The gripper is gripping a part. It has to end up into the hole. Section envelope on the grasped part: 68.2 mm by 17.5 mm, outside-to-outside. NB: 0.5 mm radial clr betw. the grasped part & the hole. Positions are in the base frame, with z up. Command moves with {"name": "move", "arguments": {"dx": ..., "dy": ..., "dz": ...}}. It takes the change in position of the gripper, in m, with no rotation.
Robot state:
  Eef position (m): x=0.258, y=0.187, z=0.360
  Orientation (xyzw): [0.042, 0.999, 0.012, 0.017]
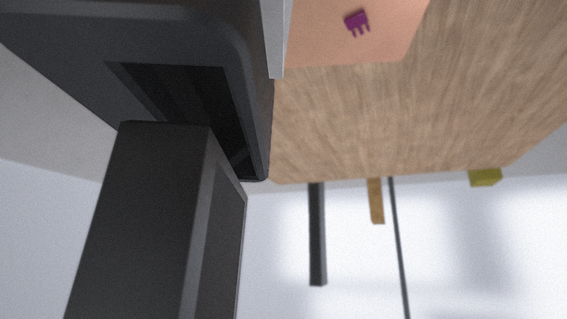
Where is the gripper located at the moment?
x=0.258, y=0.187, z=0.360
